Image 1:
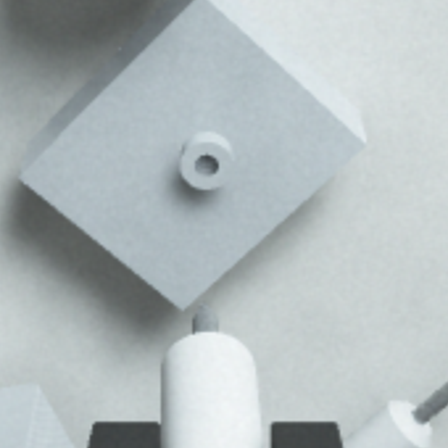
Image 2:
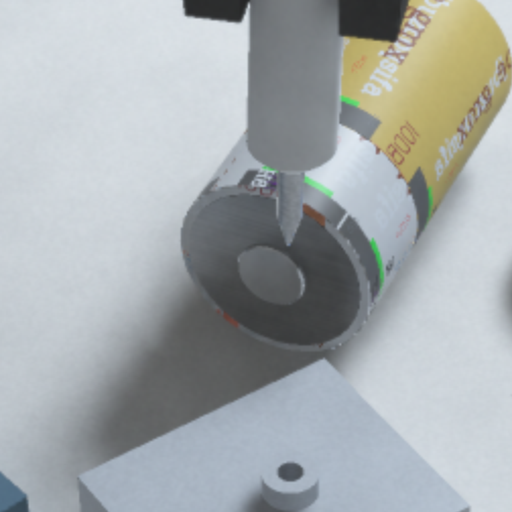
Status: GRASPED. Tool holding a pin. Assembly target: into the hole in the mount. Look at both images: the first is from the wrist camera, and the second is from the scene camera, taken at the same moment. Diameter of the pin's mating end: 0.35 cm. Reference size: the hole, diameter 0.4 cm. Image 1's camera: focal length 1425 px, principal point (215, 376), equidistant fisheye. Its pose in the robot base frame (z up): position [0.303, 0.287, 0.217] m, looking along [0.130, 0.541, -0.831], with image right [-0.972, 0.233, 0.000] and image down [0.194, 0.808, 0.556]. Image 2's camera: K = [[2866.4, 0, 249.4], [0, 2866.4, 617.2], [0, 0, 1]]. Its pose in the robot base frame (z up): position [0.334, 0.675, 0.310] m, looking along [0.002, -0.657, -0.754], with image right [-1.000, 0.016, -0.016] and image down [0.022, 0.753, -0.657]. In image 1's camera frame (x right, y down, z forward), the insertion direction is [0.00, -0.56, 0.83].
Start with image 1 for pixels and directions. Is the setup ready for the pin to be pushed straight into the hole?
Yes. It's lined up and straight, so slide it straight in.
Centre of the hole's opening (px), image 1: (206, 165)
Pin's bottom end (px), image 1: (204, 303)
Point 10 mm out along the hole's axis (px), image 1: (206, 193)
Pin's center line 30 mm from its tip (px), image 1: (210, 430)
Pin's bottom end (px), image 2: (288, 244)
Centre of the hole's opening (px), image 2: (290, 471)
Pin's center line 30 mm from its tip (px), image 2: (295, 65)
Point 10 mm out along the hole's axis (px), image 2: (290, 423)
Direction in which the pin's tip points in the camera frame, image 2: [-0.02, 0.66, 0.75]
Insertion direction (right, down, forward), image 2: [0.02, 0.66, 0.75]
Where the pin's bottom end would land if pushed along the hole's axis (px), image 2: (290, 471)
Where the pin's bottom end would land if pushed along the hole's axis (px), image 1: (206, 164)
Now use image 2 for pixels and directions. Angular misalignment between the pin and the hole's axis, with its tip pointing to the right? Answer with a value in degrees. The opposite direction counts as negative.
-2.0
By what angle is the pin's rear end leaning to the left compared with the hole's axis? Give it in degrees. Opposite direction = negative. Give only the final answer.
-2.0
